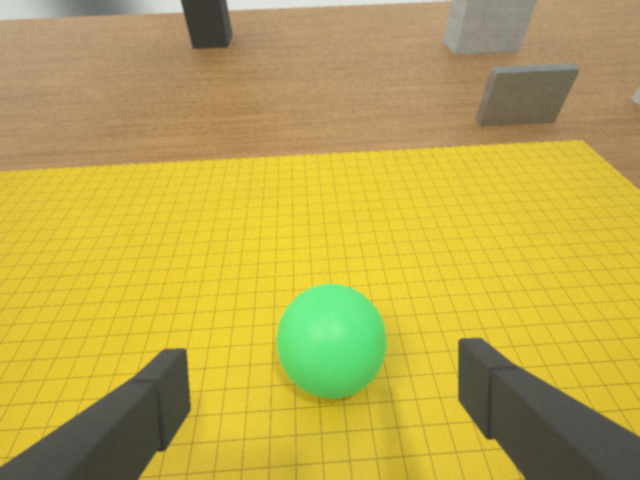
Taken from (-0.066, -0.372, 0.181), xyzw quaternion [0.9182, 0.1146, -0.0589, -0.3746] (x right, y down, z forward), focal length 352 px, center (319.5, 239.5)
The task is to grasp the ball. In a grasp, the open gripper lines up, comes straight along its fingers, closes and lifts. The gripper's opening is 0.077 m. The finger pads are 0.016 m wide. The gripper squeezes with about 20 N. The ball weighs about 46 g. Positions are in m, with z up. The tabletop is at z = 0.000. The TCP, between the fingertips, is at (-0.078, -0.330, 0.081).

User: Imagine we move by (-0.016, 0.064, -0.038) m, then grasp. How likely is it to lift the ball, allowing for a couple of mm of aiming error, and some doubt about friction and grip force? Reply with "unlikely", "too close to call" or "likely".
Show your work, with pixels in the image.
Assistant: Open fingertips: (248, 279) and (403, 273)
Their height above the table: 0.043 m
Way in: clear.
The fingers overlap it by 0.024 m from their tips.
They meet a corner or a slope.
That's too steep for friction to hold.
Answer: unlikely

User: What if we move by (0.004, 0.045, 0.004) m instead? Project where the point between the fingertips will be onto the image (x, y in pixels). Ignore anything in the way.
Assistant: (363, 253)

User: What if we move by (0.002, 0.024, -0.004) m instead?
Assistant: (347, 312)

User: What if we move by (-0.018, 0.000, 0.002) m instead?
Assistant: (263, 356)

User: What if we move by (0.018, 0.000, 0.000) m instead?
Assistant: (387, 390)
